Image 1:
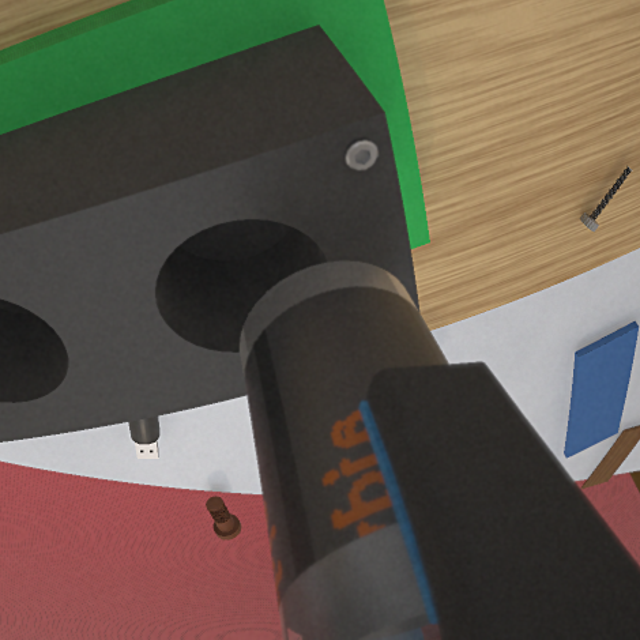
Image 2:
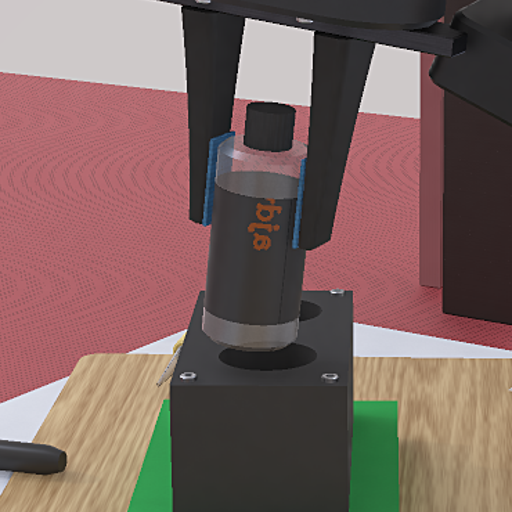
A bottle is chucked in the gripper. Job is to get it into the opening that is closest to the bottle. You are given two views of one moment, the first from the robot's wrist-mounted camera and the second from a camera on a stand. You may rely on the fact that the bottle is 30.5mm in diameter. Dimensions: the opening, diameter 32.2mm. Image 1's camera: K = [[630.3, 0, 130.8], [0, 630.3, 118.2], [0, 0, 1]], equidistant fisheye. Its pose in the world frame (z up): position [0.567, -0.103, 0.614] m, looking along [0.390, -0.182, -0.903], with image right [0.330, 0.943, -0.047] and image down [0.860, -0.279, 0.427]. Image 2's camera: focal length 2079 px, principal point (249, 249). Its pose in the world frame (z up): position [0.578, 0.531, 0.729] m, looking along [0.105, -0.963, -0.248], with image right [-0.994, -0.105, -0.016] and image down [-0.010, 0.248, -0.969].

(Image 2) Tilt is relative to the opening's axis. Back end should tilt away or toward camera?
away
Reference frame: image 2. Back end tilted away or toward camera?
toward
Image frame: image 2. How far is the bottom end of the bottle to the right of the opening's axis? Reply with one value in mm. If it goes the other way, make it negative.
-6.0
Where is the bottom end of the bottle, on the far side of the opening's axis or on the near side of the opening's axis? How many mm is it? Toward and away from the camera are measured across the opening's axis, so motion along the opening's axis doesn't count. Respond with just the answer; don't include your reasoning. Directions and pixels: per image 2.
near side, 12.0 mm
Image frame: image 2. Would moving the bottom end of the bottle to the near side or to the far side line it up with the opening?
far side
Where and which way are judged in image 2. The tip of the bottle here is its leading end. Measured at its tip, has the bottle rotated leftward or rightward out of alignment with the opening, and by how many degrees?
Leftward, 6°
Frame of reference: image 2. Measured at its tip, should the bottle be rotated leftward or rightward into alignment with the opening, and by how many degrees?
Rightward, 6°
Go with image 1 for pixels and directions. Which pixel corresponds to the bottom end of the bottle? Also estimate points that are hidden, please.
(325, 330)
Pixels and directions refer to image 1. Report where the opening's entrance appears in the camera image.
(243, 291)
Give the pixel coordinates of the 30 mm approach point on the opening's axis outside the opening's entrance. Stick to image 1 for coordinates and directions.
(261, 423)
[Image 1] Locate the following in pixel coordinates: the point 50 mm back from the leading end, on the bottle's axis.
(410, 579)
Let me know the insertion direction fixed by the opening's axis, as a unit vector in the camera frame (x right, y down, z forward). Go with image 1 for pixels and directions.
[0.05, -0.43, 0.90]
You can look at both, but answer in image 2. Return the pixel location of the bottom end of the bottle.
(248, 336)
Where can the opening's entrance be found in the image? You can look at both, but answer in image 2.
(267, 355)
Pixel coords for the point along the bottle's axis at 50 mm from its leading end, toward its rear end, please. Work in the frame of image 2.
(263, 186)
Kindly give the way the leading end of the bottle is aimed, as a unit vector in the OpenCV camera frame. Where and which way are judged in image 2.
[-0.09, 0.95, 0.30]
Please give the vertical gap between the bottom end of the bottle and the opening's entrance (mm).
10.1 mm
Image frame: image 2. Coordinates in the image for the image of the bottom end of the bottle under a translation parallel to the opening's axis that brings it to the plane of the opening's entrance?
(249, 367)
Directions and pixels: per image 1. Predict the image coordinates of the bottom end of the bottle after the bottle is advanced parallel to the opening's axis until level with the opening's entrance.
(315, 292)
